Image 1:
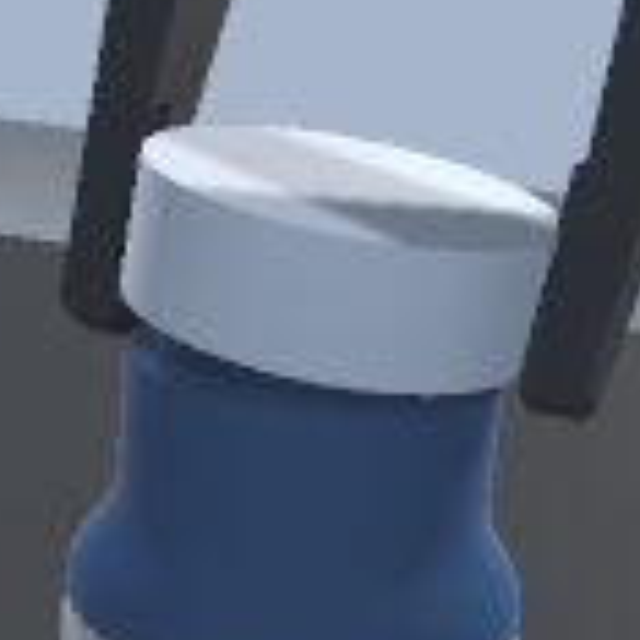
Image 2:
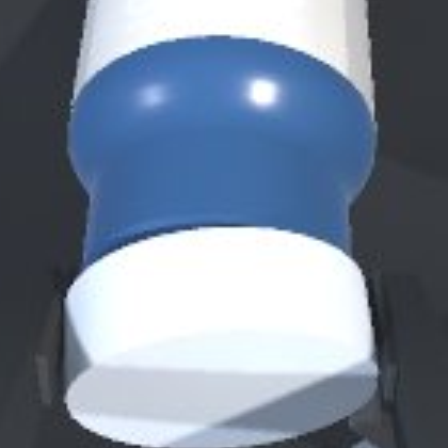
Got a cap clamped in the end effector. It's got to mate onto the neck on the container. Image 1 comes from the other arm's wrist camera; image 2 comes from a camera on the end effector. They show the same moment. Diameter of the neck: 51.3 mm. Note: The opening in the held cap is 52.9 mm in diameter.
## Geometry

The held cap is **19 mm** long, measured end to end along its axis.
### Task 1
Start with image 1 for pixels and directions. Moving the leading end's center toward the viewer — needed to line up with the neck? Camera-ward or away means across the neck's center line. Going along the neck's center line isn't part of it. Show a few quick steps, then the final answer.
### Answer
Image 1: leading end at [324, 318], neck at [315, 351]
Image 2: leading end at [215, 304], neck at [216, 291]
Let g be the gap along the axis, d the offset away from image 1's camera, and s the offset to the right in image 1
s ≈ 0.8 mm
In image 1 it looks 4.4 mm out along the axis: 0.96 g + 0.27 d = 4.4
In image 2 it looks 2.4 mm out along the axis: 0.88 g - 0.44 d - 0.16 s = 2.4
Solving: g = 4.0 mm, d = 2.2 mm
So: Yes
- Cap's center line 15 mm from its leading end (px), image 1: [346, 210]
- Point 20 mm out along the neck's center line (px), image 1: [329, 202]
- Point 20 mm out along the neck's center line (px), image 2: [212, 389]
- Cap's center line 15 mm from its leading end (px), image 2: [222, 379]
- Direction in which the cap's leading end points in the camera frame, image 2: [-0.09, -0.85, 0.52]
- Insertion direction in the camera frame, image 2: [0.01, -0.85, 0.53]
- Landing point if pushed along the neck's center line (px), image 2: [216, 286]
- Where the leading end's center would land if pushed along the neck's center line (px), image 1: [321, 347]
